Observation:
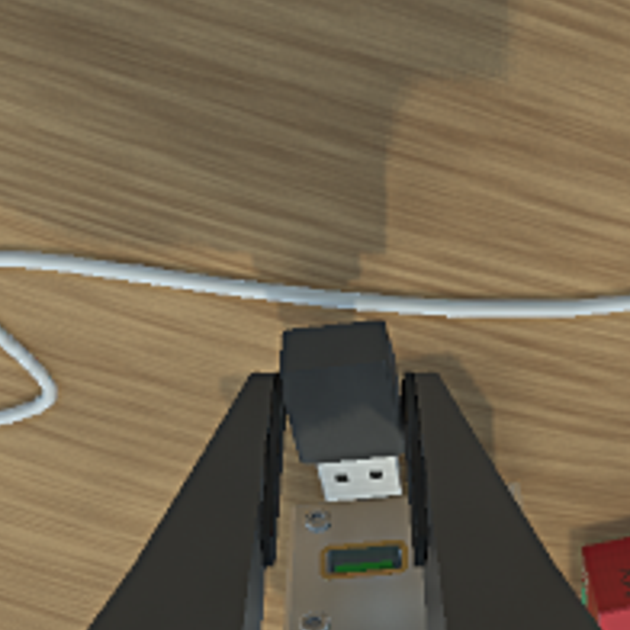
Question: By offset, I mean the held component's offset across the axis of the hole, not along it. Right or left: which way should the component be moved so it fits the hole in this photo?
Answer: left
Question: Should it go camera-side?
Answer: Yes.
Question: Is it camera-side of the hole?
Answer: No.
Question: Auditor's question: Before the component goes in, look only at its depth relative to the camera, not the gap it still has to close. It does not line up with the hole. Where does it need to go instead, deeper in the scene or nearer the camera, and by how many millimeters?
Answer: Nearer the camera, 1.8 mm
